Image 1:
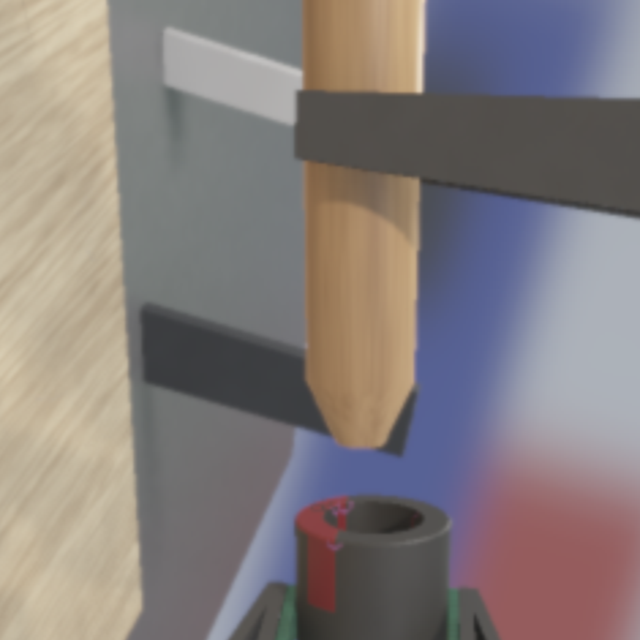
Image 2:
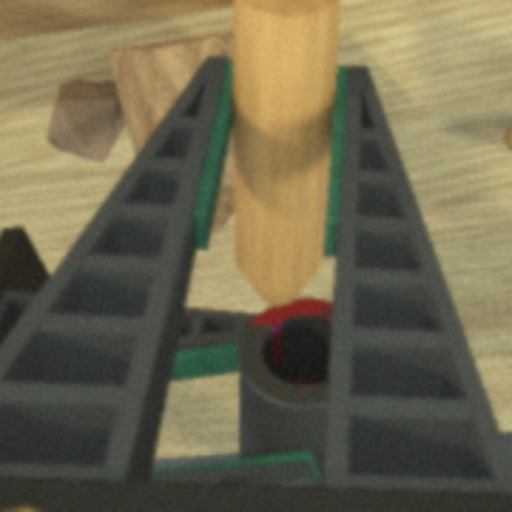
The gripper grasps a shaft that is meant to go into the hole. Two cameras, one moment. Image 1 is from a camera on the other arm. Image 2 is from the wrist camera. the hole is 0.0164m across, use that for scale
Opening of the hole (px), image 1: (373, 517)
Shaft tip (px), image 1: (360, 442)
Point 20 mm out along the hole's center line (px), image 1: (375, 394)
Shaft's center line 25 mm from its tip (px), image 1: (361, 270)
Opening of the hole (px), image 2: (306, 348)
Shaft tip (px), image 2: (278, 289)
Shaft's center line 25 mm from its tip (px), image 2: (281, 188)
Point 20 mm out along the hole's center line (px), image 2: (310, 275)
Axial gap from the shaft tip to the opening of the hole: 13.7 mm
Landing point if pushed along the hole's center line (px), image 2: (277, 338)
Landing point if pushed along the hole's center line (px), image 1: (359, 528)
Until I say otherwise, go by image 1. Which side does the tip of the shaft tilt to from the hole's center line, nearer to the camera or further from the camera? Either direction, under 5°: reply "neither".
neither
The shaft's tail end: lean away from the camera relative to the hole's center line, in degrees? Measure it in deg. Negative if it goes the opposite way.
0
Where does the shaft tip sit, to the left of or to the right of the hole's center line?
Left
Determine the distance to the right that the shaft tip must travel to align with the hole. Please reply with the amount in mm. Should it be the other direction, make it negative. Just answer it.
2.3
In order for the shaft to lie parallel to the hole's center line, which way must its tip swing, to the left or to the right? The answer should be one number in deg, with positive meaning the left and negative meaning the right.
0
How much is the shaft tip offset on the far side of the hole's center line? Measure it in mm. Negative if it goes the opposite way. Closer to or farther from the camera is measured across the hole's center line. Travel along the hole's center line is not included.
-5.5
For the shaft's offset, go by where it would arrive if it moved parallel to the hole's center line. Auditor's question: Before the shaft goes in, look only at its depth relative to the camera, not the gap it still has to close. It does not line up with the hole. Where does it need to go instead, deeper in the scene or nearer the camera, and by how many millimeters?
Deeper in the scene, 5.5 mm
